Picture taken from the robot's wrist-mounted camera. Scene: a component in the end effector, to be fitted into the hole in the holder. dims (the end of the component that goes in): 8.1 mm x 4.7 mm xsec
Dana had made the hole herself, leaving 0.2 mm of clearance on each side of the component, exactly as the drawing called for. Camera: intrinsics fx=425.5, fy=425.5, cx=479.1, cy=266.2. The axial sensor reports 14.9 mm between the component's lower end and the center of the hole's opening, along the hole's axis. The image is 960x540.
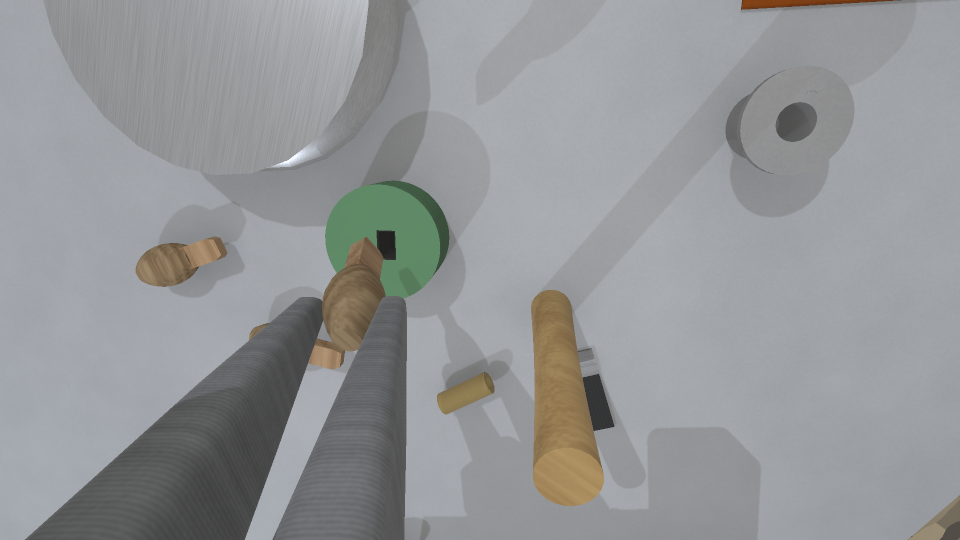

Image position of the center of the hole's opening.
(386, 245)
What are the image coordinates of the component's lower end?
(368, 246)
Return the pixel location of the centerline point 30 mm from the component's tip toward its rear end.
(350, 324)
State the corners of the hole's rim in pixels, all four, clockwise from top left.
(377, 231), (393, 232), (394, 258), (379, 258)
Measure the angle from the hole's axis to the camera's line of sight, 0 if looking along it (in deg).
23 degrees
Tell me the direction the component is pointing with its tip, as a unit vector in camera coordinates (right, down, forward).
[-0.07, -0.62, 0.78]
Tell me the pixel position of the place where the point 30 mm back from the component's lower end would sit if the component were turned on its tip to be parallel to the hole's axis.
(315, 278)
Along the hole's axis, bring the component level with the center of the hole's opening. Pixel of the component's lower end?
(386, 235)
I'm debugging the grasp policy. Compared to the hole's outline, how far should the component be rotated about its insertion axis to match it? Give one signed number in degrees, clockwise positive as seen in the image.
29°
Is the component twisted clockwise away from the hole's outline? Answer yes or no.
No
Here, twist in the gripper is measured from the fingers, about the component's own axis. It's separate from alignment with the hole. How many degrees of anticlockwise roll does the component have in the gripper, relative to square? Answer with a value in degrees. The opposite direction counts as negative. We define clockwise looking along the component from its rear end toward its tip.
29
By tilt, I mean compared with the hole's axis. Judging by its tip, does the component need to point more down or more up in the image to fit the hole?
down
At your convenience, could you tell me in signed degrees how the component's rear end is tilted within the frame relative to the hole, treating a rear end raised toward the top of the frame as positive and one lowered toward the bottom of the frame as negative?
-22°
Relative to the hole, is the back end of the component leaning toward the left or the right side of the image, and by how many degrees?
Toward the right side, 11 degrees
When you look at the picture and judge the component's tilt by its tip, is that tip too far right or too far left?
The tip is too far left.
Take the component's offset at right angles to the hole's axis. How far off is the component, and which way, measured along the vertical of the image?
3.0 mm toward the top
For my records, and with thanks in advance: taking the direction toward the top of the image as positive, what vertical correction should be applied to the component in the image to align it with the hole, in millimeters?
-3.0 mm
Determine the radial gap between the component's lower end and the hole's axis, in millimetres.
3.0 mm
